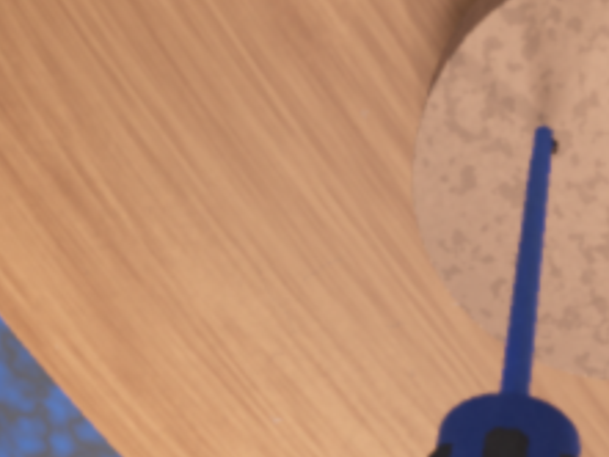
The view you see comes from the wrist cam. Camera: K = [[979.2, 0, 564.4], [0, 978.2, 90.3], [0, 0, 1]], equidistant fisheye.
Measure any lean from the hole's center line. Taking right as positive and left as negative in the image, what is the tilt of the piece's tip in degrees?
4°
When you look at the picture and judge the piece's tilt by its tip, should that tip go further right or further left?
The tip should go further left.
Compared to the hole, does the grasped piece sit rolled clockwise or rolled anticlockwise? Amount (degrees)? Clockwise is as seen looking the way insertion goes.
Hard to tell from this view: somewhere between 7 degrees clockwise and 28 degrees anticlockwise. I'd look again from closer, or from another side.
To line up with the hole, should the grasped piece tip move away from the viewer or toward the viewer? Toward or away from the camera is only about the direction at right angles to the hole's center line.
Away
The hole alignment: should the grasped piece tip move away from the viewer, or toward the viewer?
Away
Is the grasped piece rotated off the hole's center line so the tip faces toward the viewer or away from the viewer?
Toward
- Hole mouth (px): (547, 146)
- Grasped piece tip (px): (543, 133)
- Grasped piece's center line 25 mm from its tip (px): (536, 199)
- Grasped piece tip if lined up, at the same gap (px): (548, 152)
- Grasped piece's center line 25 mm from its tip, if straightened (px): (546, 184)
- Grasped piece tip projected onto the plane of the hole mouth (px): (543, 127)
